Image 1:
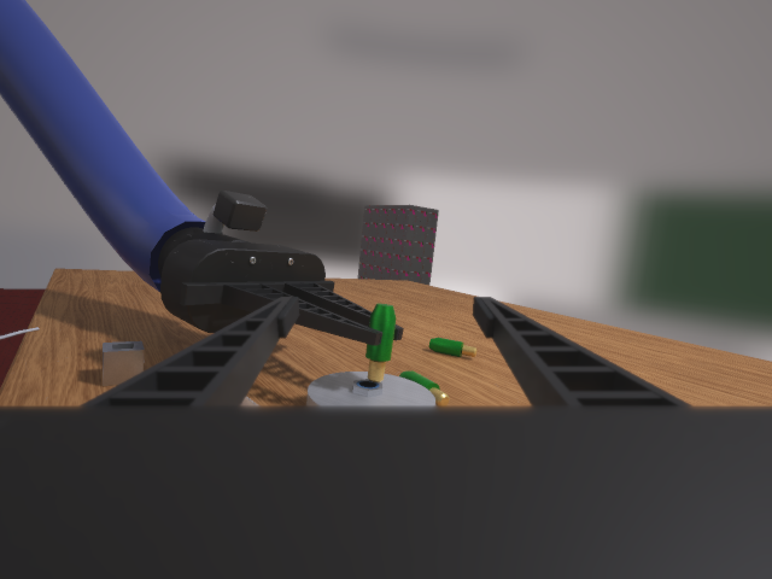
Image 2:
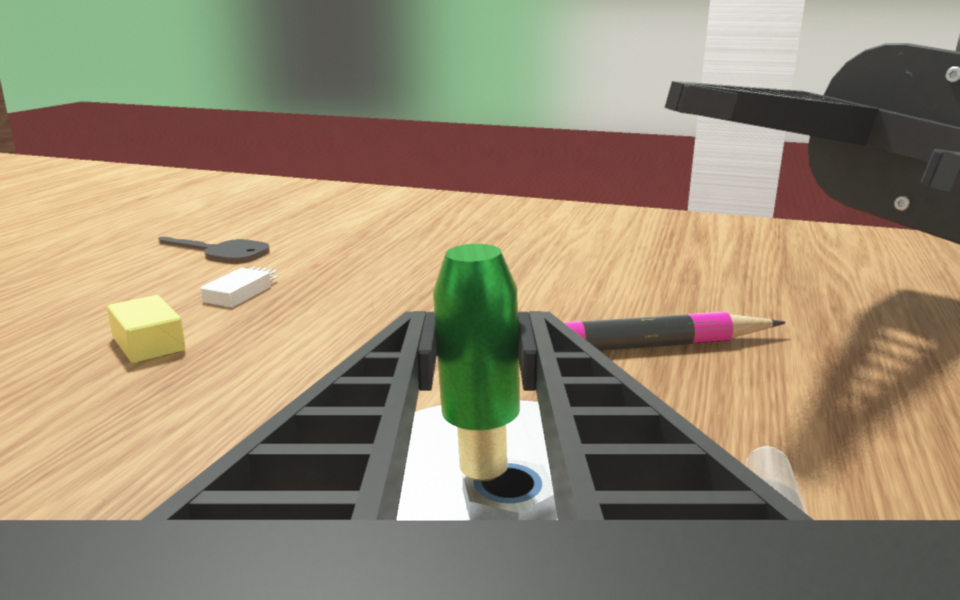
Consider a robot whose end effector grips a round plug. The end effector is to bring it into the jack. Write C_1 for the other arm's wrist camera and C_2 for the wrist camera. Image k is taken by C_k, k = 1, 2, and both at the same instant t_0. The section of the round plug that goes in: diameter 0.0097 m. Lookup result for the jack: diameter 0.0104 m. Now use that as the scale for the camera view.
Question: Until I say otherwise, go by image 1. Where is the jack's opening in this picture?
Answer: (367, 384)

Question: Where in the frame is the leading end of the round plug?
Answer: (375, 380)

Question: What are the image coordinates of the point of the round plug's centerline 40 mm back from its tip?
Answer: (383, 314)

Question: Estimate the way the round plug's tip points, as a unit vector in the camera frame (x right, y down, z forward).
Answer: [-0.13, 0.99, 0.07]

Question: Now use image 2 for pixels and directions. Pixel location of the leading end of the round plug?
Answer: (483, 471)

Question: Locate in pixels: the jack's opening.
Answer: (508, 482)

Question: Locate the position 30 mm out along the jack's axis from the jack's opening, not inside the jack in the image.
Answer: (511, 344)

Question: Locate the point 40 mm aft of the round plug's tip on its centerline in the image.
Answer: (474, 282)

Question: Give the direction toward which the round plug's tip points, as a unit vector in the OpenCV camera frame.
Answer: [0.04, 0.93, 0.37]

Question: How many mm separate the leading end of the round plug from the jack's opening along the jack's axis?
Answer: 1.6 mm

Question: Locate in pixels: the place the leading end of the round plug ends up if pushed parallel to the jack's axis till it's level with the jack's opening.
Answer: (483, 478)

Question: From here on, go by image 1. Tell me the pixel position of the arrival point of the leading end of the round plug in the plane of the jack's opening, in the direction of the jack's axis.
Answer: (374, 383)

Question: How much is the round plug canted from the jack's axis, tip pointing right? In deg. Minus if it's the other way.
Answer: -1

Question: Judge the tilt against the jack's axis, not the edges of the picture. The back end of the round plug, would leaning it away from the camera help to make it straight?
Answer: No

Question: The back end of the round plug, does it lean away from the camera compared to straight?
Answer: Yes

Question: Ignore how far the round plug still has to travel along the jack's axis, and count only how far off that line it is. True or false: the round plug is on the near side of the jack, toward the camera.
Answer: False

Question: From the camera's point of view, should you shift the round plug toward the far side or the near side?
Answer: The near side
